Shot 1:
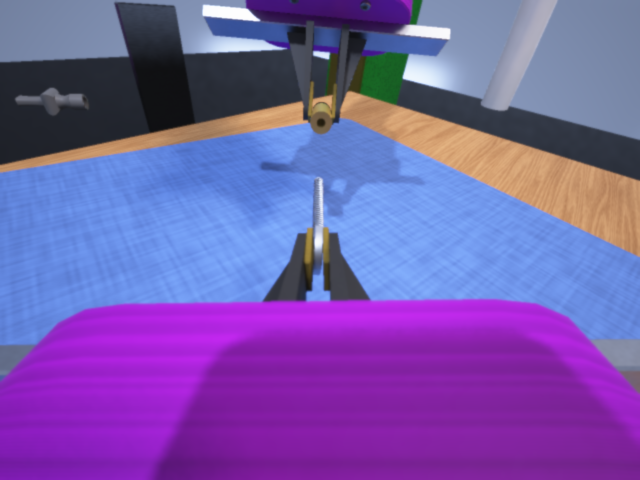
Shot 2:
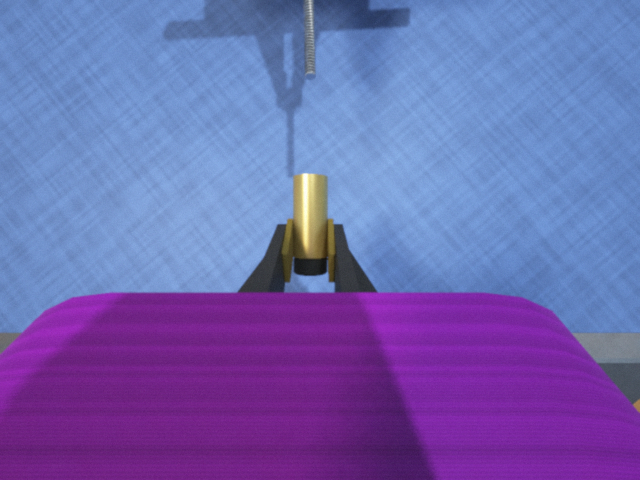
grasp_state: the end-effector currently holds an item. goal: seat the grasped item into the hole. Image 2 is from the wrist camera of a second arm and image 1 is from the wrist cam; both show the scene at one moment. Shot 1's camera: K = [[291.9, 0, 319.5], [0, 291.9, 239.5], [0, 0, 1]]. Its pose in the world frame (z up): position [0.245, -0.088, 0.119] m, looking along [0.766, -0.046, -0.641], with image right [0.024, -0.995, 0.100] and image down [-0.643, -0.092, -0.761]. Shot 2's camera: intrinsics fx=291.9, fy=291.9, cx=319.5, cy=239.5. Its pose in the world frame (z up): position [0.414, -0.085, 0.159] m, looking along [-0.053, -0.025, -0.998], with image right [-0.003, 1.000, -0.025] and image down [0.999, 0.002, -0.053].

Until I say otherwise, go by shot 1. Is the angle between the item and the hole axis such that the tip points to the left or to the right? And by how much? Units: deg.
0°
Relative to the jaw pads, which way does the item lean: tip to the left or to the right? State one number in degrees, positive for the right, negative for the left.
0
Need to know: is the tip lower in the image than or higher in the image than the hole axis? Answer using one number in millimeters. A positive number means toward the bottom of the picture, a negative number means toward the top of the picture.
15.0
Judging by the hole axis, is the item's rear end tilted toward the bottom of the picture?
Yes
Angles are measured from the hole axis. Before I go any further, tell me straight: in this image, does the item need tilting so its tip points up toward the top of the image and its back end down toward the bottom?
No
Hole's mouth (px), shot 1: [321, 123]
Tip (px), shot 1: [318, 181]
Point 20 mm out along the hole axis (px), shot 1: [320, 133]
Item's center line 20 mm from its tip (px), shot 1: [318, 212]
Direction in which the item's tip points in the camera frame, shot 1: [0.00, -0.71, 0.71]
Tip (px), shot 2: [310, 76]
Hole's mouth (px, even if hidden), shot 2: [310, 176]
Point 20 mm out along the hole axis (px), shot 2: [310, 109]
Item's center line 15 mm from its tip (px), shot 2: [309, 38]
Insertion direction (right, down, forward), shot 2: [0.00, 1.00, 0.06]
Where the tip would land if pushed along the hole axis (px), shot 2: [310, 183]
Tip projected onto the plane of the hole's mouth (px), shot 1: [319, 153]
